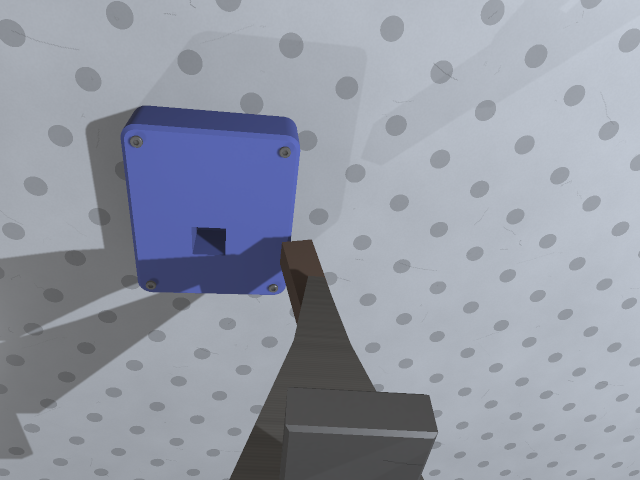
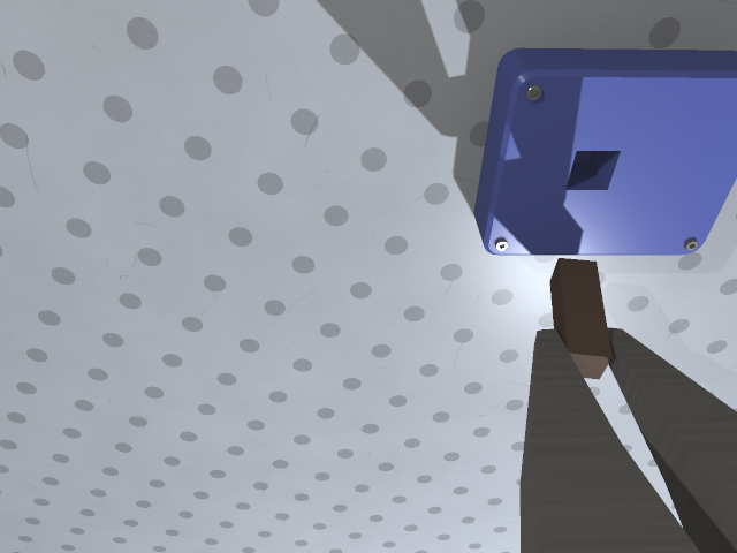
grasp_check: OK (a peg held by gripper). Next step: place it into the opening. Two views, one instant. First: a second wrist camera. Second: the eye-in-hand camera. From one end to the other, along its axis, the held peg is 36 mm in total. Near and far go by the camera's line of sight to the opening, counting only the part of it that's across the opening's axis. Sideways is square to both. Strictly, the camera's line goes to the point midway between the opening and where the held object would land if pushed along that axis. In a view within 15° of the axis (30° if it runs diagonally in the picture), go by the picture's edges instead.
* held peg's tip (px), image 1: (295, 251)
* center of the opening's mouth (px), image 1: (208, 241)
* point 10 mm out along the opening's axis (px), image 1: (206, 256)
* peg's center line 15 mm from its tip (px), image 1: (304, 280)
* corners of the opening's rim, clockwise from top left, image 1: (191, 226), (225, 228), (225, 255), (192, 254)
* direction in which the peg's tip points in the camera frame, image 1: [-0.26, -0.70, 0.67]
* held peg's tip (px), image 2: (572, 271)
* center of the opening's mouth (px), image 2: (592, 170)
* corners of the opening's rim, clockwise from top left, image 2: (576, 150), (620, 150), (607, 190), (565, 189)
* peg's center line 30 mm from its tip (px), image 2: (581, 348)
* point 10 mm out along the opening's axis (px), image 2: (604, 188)
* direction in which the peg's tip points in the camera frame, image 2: [0.15, -0.75, 0.64]
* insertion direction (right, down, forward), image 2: [-0.02, -0.63, 0.77]
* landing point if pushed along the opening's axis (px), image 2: (567, 261)
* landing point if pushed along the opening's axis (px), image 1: (294, 243)

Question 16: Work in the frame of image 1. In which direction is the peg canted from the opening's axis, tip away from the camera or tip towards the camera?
towards
